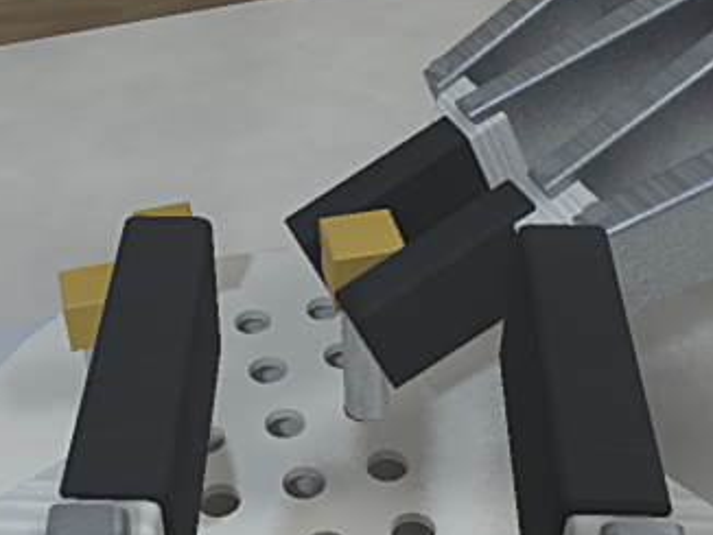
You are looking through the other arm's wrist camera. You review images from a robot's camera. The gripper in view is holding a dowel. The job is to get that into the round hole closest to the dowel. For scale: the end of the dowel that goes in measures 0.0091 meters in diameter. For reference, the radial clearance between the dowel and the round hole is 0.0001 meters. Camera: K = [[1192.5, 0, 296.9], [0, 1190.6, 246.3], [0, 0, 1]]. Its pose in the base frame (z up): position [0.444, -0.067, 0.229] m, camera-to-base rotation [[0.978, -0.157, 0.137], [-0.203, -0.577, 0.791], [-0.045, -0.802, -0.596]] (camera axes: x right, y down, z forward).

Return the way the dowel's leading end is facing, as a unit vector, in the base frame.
[0.01, -0.02, -1.00]
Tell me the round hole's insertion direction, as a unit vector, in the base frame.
[0.00, 0.00, -1.00]
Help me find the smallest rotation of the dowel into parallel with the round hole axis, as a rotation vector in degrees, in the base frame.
[1, 0, 0]
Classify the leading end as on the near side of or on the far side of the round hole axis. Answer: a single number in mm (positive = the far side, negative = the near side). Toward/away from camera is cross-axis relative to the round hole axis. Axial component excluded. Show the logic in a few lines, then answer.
Leading end at (366,409), round hole at (387,465)
Gap along the axis ≈ 18.5 mm
Pushed straight in, it lands at (367,471)
Its miss has a component of 5.8 px to the near side
Scale that way ≈ 3.45 px/mm
Offset = 5.8 / 3.45 = 1.7 mm
=> -1.7
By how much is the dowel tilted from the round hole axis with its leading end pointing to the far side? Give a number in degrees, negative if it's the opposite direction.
-1
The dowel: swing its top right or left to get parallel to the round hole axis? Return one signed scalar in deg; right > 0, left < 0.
1
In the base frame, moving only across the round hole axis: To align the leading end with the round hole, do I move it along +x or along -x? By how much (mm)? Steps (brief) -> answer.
Move right ≈ 4.2 mm, along [0.97, -0.25, 0.00]
Move to the far side ≈ 1.7 mm, along [0.25, 0.97, 0.00]
x: 4.2 × 0.97 + 1.7 × 0.25 = 4.5 mm
=> 4.5 mm +x
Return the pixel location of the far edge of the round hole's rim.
(386,449)
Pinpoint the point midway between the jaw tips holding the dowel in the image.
(337,302)
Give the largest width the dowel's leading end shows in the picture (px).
32
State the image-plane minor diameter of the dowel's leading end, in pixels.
22
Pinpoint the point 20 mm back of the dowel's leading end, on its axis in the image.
(364,335)
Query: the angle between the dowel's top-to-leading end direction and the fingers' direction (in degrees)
67
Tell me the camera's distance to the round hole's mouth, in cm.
26.3 cm
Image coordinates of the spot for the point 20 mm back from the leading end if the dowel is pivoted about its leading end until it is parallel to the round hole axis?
(365,336)
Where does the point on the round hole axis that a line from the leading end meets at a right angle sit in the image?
(387,403)
